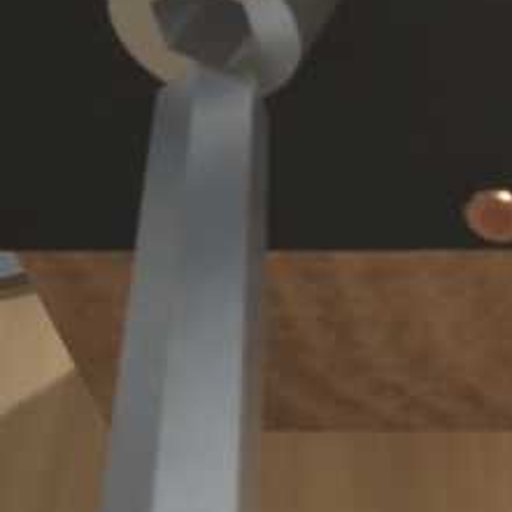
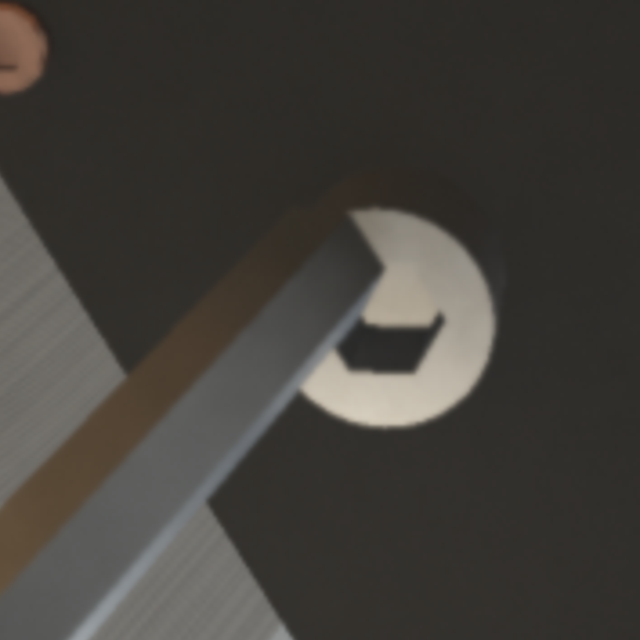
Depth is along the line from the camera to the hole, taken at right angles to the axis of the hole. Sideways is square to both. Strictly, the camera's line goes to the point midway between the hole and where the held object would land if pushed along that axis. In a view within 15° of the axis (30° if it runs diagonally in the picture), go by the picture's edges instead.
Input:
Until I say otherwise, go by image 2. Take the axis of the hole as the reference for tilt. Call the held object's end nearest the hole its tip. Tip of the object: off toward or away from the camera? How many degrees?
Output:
Toward, 17.5°

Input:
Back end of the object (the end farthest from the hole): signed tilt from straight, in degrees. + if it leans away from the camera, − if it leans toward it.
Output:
17.5°

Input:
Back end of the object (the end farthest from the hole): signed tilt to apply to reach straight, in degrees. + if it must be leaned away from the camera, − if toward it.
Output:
-17.5°

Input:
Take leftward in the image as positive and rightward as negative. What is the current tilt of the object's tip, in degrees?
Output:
-10.9°

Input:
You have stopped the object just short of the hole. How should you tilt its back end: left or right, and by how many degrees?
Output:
Right, 10.9°

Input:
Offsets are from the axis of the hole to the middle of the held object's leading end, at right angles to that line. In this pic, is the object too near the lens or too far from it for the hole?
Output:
Too near

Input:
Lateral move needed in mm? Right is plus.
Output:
3.8 mm
